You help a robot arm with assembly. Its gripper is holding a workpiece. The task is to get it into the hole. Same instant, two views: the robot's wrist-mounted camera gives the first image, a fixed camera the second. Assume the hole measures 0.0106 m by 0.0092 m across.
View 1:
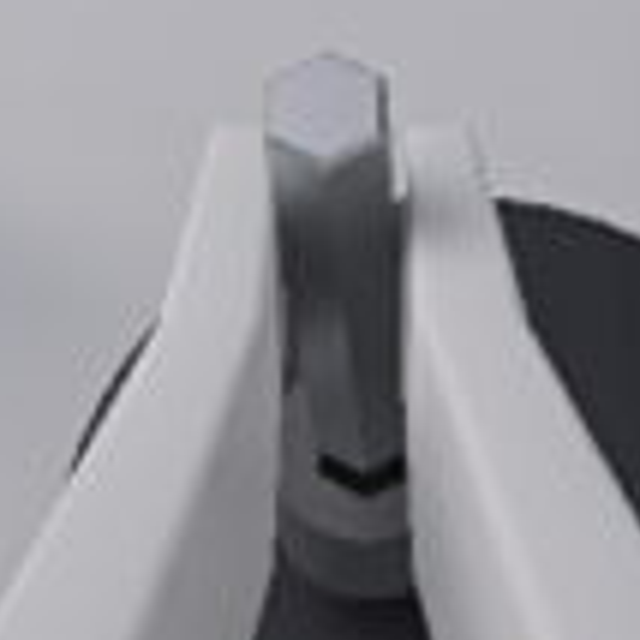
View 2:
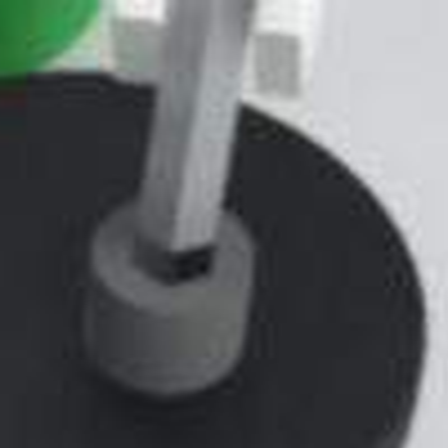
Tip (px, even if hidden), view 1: (365, 422)
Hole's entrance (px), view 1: (367, 445)
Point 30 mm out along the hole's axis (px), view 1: (360, 273)
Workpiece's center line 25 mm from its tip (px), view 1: (347, 288)
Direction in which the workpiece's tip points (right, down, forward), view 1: [0.06, 0.60, 0.80]
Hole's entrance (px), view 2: (172, 253)
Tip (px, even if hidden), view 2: (176, 224)
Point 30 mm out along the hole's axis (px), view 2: (195, 54)
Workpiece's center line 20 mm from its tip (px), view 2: (200, 87)
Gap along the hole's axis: 5 mm
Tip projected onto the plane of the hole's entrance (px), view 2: (173, 253)
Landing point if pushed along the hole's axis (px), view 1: (366, 446)

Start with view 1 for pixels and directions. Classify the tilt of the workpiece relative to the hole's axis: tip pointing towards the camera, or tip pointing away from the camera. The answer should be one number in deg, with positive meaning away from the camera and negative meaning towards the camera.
2

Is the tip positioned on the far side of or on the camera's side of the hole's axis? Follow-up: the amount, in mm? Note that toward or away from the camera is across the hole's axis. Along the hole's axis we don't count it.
0 mm

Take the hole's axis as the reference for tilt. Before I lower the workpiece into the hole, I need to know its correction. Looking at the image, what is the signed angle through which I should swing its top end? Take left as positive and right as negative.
-2°

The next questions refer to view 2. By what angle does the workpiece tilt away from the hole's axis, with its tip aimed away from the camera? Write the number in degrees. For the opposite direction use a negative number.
-2

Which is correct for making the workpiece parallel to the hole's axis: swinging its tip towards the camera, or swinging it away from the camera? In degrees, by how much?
2° away
